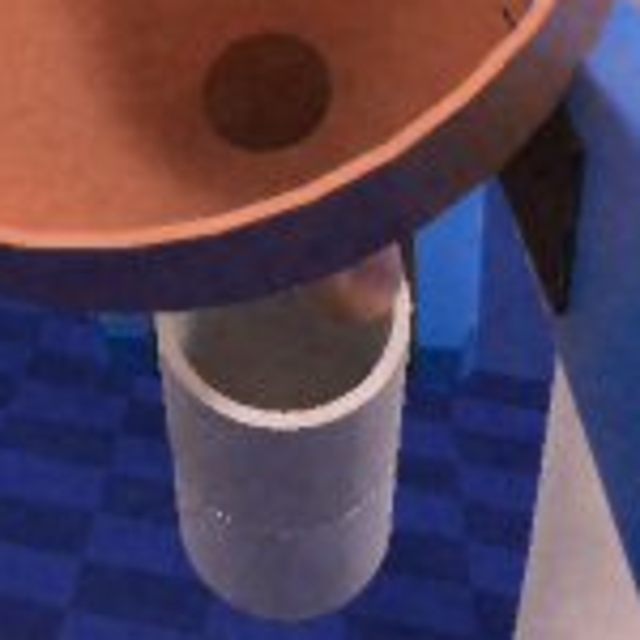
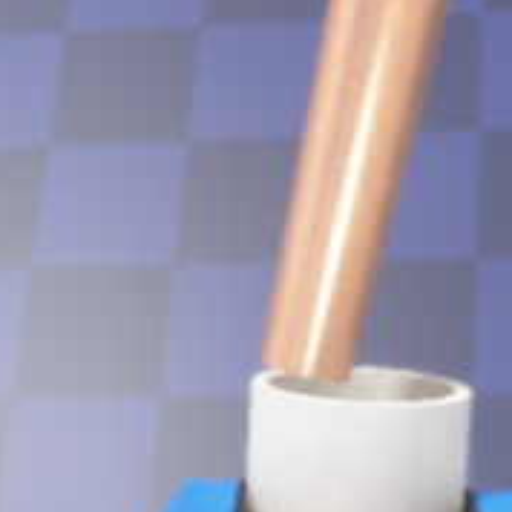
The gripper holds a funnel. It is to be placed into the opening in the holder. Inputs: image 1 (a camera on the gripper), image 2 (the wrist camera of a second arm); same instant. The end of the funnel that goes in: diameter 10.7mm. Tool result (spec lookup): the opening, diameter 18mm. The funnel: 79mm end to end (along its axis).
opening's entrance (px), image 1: (281, 306)
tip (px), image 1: (350, 274)
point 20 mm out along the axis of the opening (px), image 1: (280, 203)
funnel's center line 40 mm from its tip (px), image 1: (257, 71)
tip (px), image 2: (304, 371)
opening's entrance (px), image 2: (361, 385)
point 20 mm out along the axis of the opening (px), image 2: (374, 170)
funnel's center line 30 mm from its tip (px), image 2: (378, 47)
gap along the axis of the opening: 1.4 mm
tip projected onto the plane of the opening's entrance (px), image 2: (303, 386)
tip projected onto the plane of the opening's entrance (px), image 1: (349, 281)

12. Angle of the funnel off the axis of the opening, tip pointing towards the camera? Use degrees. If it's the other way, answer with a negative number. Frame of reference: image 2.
3

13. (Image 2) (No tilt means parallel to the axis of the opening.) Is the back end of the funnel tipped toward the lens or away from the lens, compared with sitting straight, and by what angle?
Away from the lens, 3°

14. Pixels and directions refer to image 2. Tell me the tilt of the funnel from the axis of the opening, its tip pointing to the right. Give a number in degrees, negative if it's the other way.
-10

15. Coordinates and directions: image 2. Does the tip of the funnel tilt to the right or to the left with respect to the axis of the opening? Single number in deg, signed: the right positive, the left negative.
-10

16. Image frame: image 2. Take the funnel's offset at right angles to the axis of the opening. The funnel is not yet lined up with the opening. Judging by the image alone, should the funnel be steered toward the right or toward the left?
Toward the right

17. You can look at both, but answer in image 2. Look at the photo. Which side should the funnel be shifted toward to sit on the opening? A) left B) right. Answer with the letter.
B

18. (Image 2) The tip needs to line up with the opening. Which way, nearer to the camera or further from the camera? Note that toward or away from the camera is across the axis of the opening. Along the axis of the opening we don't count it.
further

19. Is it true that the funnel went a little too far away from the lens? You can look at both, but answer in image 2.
No

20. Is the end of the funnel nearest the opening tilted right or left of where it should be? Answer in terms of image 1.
right

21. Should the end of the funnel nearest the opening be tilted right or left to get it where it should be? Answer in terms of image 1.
left
